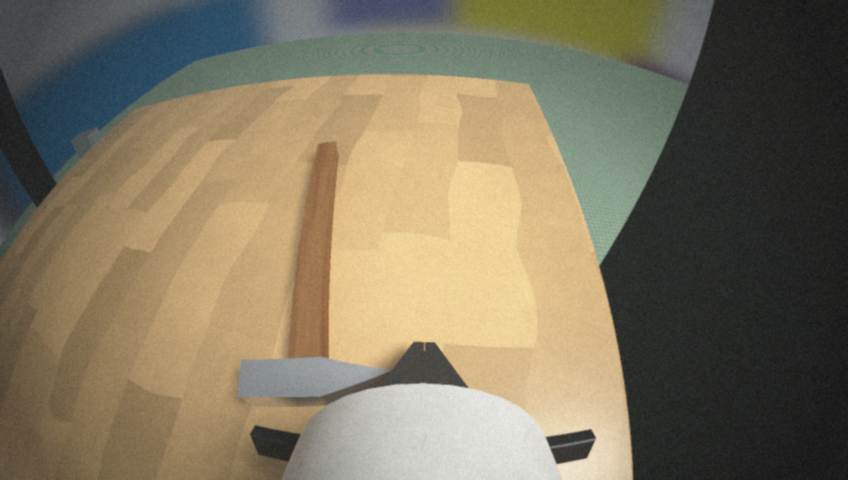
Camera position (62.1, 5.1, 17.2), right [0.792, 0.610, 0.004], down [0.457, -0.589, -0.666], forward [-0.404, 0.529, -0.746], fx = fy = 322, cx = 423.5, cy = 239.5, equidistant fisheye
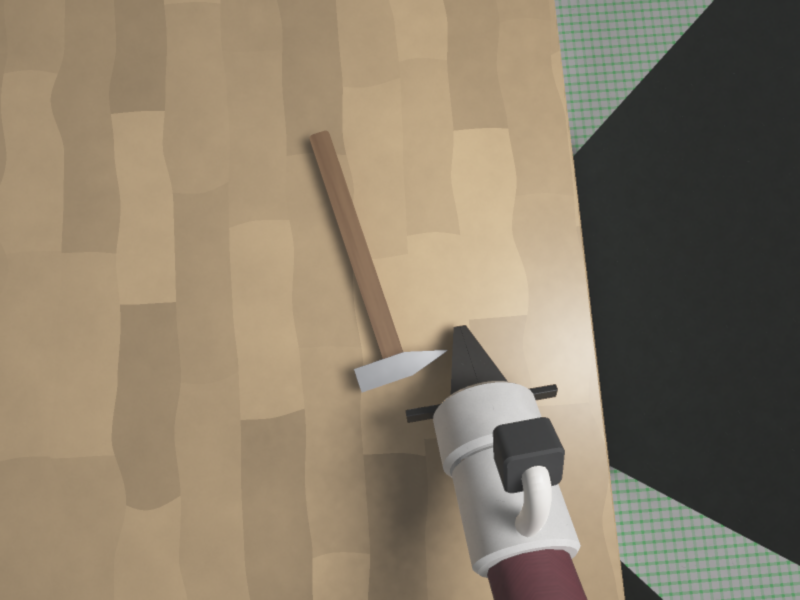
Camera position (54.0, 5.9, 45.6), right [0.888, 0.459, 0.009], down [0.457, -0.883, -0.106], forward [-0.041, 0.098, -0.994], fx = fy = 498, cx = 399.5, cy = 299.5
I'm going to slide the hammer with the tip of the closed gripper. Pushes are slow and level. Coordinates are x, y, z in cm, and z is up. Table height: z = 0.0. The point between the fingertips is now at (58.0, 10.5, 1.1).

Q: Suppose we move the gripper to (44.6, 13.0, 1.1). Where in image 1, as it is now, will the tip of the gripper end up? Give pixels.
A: (304, 214)

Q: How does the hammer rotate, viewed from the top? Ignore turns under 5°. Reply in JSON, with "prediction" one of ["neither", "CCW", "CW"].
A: {"prediction": "CCW"}
